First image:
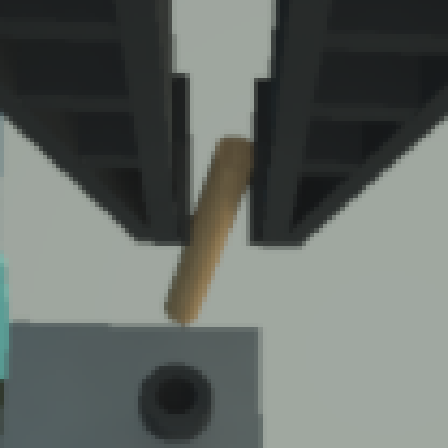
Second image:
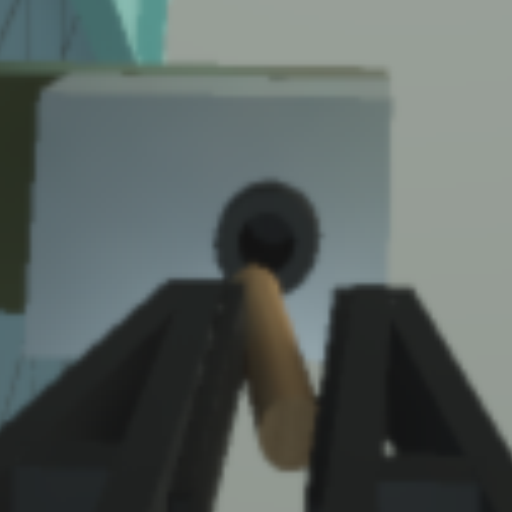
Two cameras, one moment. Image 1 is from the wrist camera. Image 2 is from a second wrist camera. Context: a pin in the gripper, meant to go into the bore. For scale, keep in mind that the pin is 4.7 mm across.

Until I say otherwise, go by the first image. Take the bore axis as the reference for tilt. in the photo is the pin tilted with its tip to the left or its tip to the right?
left
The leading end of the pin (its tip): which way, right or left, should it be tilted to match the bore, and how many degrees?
Right, 8°
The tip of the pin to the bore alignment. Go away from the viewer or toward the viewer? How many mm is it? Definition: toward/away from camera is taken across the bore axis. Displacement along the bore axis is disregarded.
Toward, 0.3 mm
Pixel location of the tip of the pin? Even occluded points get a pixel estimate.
[181, 308]
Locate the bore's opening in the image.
[176, 395]
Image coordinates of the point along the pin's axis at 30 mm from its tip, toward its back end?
[225, 183]
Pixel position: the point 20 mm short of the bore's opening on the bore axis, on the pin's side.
[180, 328]
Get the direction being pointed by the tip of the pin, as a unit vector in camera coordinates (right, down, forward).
[-0.28, 0.44, 0.85]
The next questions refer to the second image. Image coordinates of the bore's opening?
[266, 243]
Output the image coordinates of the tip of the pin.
[252, 295]
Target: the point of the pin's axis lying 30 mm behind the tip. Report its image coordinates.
[284, 404]
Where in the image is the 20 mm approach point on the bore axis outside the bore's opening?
[255, 287]
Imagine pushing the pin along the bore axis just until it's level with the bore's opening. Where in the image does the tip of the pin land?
[266, 240]
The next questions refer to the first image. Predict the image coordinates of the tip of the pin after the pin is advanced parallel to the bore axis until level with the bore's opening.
[176, 393]
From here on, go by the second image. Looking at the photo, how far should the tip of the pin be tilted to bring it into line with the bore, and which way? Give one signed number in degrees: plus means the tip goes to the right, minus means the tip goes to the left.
8°
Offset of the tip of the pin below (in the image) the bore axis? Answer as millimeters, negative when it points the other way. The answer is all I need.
-0.3
